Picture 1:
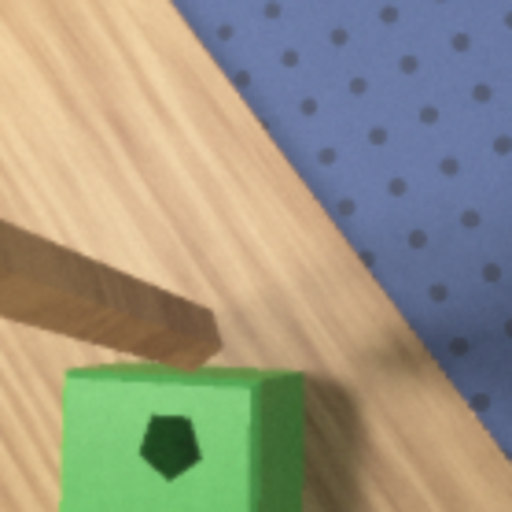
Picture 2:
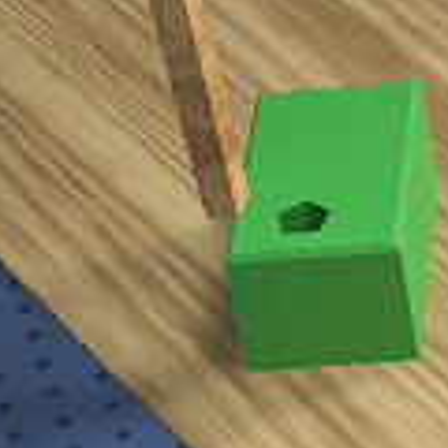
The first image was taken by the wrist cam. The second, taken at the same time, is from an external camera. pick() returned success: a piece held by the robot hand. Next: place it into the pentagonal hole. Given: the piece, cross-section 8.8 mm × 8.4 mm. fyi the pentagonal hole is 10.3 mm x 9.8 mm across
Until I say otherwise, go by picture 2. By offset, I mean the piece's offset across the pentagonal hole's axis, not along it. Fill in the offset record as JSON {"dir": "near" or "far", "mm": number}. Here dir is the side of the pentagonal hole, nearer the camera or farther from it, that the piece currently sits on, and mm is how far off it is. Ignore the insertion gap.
{"dir": "near", "mm": 14}
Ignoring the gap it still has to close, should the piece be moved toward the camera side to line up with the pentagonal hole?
No
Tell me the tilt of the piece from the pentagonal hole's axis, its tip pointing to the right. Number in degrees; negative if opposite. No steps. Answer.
1
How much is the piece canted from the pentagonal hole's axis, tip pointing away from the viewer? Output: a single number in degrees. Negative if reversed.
9
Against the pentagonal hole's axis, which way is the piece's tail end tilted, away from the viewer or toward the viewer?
Toward
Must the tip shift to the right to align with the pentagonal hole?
Yes
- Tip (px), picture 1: [193, 338]
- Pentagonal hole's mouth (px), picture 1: [170, 445]
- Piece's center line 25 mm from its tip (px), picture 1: [123, 312]
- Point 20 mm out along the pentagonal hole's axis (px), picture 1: [118, 461]
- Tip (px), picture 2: [224, 202]
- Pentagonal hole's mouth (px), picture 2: [303, 218]
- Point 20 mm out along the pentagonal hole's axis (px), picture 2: [285, 130]
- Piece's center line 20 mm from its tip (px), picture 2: [204, 121]
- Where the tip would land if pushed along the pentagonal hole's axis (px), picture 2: [241, 280]
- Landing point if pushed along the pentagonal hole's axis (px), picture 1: [232, 334]
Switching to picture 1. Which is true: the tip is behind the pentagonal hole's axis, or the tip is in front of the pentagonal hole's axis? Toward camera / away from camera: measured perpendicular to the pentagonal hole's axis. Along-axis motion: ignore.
In front
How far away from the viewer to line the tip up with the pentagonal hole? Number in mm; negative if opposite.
13
